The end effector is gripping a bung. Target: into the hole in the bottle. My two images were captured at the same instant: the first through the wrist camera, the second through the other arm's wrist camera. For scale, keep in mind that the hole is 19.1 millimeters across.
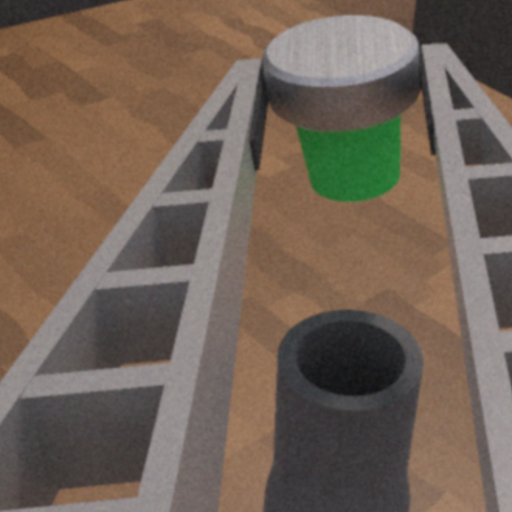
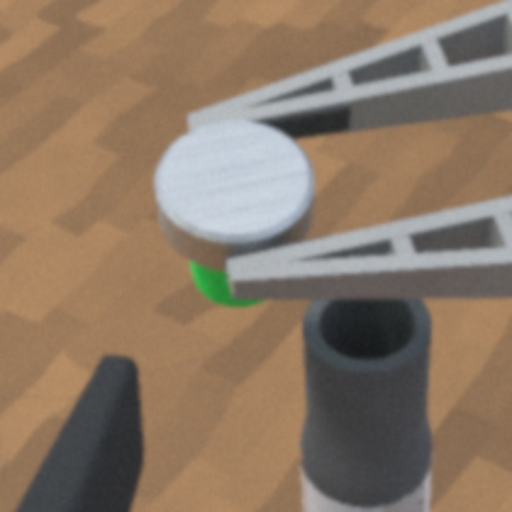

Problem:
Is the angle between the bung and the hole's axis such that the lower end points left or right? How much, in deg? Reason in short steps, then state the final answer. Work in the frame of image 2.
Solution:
Lower end at (238, 269)
20 mm back along its center line: (236, 200)
If it were straight, that would be at (231, 185)
The difference has a component of 4.7 px right
At about 5.97 px/mm, that's 4.7 / 5.97 = 0.8 mm
Its top leans asin(0.8 / 20) = 2° that way, so its lower end points left
=> left, 2 degrees
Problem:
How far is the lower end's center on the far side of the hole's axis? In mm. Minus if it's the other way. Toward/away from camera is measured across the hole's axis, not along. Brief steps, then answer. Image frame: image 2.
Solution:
Image 2: lower end at (238, 269), hole at (367, 323)
Image 1: lower end at (355, 176), hole at (351, 356)
Let g be the gap along the axis, d the offset away from image 2's camera, and s the offset to the right in image 2
s ≈ -23.6 mm
In image 2 it looks 9.5 mm out along the axis: 0.68 g + 0.73 d + 0.05 s = 9.5
In image 1 it looks -2.3 mm across the axis (right is positive): 0.99 d - 0.15 s = -2.3
Solving: g = 22.0 mm, d = -5.9 mm
=> -5.9
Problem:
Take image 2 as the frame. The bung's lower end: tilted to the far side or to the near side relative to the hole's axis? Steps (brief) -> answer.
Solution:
Lower end at (238, 269)
20 mm back along its center line: (236, 200)
If it were straight, that would be at (231, 185)
The difference has a component of 13.2 px to the near side
At about 3.91 px/mm, that's 13.2 / 3.91 = 3.4 mm
Its top leans asin(3.4 / 20) = 10° that way, so its lower end points to the far side
=> far side
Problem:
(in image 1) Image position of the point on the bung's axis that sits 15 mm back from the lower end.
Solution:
(346, 104)
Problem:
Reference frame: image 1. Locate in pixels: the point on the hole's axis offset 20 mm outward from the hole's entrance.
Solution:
(359, 266)
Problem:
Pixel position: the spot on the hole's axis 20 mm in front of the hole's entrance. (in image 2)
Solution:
(367, 249)
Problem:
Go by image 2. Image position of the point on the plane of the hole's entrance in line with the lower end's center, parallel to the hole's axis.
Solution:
(246, 351)
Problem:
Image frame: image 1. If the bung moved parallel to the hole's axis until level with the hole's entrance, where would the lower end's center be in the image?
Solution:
(347, 270)
